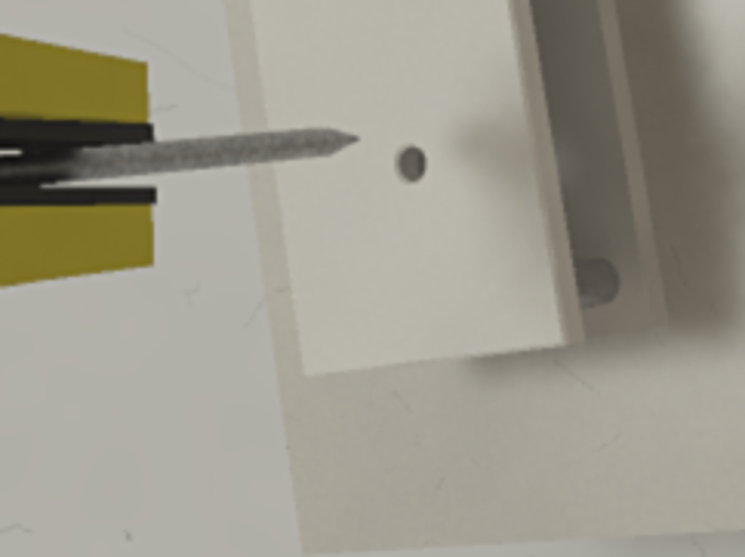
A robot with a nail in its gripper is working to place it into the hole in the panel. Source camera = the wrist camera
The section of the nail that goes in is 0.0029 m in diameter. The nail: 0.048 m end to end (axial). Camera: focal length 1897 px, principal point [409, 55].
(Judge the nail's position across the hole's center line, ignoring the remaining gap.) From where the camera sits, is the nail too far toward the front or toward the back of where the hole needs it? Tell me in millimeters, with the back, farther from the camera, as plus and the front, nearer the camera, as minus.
-1 mm
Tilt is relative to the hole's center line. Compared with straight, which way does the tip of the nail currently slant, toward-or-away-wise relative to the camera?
Toward the camera
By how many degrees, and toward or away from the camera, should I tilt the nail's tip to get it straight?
9 degrees, away from the camera.
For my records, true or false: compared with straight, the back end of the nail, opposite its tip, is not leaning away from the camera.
False
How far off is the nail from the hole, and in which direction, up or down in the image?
3 mm up
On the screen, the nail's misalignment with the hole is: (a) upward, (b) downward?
(a) upward
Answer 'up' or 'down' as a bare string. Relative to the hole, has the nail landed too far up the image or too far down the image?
up
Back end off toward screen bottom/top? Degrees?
Toward screen bottom, 2°
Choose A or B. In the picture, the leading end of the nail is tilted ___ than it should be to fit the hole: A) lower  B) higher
B
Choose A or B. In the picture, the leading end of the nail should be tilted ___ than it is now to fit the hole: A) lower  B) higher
A
